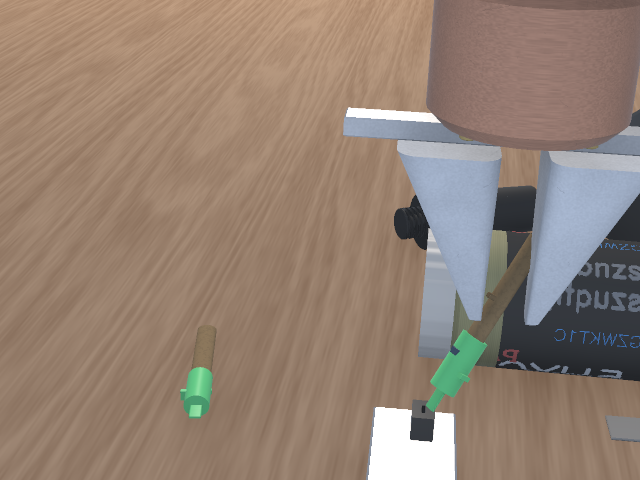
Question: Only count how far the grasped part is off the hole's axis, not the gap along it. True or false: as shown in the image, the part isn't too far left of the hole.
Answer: True
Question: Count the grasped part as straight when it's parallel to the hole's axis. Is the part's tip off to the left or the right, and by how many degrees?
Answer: The left, 27°
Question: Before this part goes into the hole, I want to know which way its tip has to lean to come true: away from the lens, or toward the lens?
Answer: Away from the lens
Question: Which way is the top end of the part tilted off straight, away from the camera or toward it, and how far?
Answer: Away from the camera, 22 degrees
